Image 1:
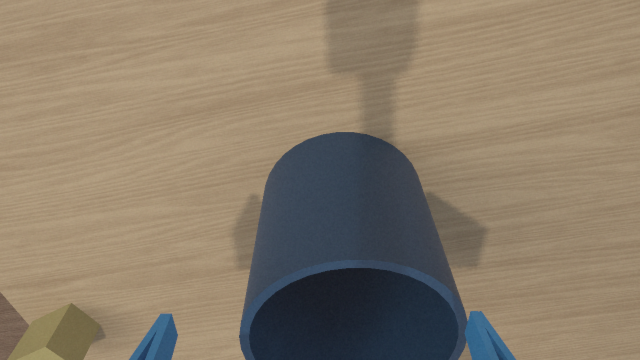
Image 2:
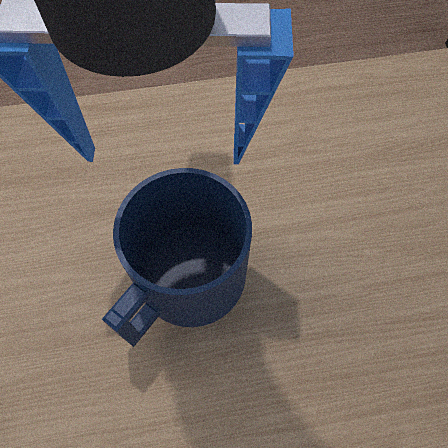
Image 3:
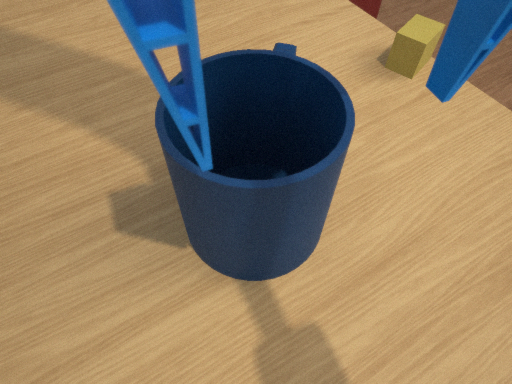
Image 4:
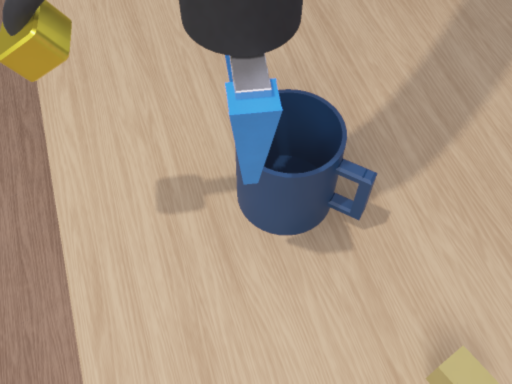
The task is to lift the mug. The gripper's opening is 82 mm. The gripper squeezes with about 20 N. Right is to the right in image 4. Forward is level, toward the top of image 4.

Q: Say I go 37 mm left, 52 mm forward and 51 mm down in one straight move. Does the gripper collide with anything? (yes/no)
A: no
